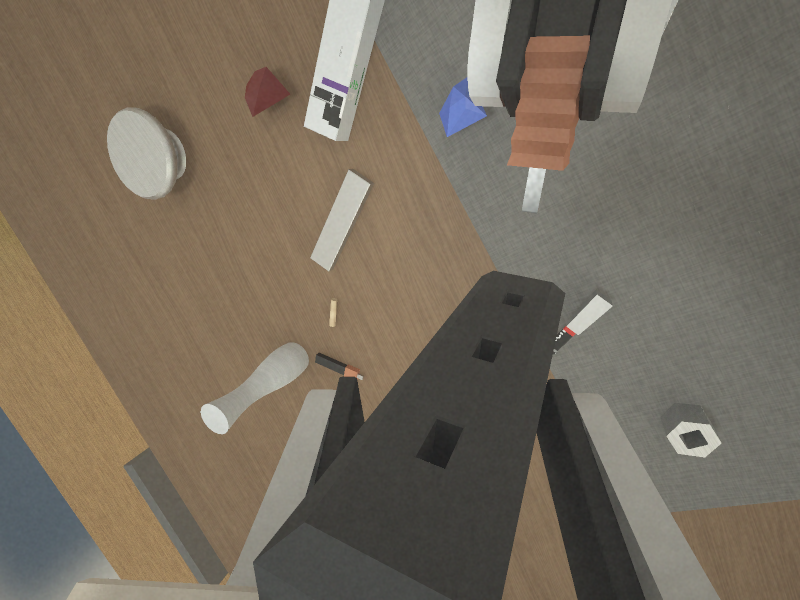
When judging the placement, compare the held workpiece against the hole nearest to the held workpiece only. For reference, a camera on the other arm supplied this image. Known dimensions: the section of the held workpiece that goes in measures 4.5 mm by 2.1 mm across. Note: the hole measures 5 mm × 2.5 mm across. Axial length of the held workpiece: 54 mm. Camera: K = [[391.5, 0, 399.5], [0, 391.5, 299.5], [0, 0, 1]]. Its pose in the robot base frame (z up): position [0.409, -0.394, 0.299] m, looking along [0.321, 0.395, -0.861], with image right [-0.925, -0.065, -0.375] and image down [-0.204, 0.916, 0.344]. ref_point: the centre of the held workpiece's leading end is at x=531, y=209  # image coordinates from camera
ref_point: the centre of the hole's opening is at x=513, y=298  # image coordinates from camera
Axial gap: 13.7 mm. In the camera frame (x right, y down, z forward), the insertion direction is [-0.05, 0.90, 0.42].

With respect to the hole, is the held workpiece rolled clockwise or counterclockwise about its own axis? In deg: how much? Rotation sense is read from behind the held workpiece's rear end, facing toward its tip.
0°

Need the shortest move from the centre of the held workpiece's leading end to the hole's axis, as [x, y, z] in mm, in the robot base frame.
[0.2, 0.0, 0.0]

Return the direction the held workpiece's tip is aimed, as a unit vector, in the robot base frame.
[0.00, 1.00, -0.03]

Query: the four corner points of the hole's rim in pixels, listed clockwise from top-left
x=507, y=291, x=523, y=294, x=518, y=306, x=501, y=302

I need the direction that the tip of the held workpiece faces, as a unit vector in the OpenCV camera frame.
[-0.05, 0.90, 0.42]

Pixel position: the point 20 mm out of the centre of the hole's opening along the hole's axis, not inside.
x=539, y=162

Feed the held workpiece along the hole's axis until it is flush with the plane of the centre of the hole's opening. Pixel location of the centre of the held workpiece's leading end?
x=514, y=298

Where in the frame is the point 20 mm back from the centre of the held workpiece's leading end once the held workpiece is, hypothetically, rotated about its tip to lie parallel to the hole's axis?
x=564, y=39

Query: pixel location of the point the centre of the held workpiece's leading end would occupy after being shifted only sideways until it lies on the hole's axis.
x=530, y=209

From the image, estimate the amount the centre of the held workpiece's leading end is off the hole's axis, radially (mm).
0 mm
